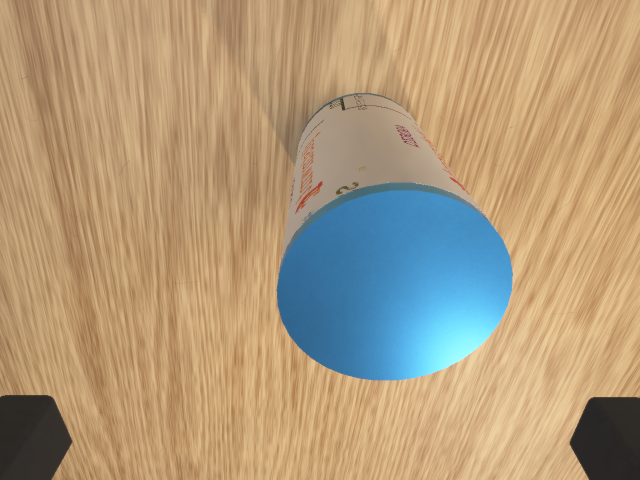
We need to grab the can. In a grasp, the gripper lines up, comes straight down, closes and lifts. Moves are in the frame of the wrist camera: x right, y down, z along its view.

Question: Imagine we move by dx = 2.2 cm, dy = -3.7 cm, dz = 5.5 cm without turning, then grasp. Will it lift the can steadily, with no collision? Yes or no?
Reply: Yes

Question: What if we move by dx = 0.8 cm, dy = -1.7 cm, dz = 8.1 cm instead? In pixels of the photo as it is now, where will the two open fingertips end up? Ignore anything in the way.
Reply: [204, 292] and [475, 293]
